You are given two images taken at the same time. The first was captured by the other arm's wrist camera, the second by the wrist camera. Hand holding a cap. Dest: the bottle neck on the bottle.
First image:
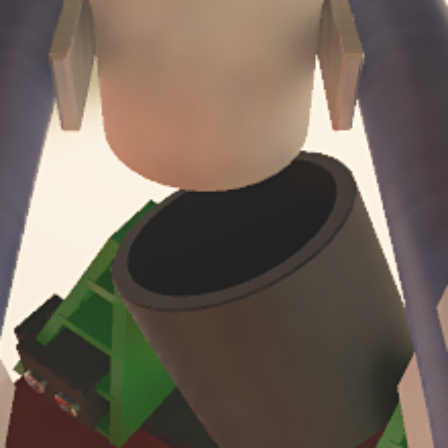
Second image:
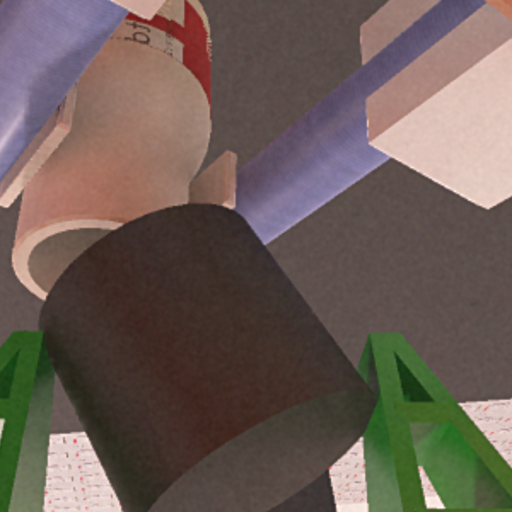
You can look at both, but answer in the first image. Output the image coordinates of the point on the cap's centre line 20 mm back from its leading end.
[284, 329]
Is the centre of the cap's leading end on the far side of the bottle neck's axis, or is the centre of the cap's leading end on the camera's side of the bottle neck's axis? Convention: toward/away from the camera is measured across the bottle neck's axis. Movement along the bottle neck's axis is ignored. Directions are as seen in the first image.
camera's side
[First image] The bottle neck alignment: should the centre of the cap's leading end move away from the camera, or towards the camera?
away
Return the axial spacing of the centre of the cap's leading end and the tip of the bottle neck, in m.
0.0080
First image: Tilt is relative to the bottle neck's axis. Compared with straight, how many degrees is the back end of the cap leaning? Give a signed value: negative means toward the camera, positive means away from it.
-17°
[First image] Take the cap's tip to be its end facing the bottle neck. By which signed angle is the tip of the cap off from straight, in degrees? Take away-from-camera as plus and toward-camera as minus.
+17°
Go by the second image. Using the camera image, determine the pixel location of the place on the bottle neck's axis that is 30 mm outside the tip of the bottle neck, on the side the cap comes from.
[81, 455]
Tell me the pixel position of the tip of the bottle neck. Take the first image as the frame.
[206, 121]
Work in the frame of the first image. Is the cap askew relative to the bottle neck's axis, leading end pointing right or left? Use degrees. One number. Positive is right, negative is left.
-23
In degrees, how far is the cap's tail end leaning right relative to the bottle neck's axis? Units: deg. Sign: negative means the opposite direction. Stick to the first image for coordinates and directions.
23
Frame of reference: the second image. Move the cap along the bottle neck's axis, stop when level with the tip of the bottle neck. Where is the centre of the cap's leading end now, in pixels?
[152, 244]
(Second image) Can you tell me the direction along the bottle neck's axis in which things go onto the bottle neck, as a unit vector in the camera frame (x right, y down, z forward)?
[0.02, -0.83, 0.55]
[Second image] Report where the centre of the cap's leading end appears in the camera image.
[149, 289]
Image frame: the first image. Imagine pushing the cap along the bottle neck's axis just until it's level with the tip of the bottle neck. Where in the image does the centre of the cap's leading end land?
[231, 177]
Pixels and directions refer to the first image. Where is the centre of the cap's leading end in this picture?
[229, 221]
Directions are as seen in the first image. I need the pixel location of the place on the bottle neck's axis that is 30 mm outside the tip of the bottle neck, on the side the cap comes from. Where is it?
[205, 262]
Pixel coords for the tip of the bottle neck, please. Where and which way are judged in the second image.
[99, 272]
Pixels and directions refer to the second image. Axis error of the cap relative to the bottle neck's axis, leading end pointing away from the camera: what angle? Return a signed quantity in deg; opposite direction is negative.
4
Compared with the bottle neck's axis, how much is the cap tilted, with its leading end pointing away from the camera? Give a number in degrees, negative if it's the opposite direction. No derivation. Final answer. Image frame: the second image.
4
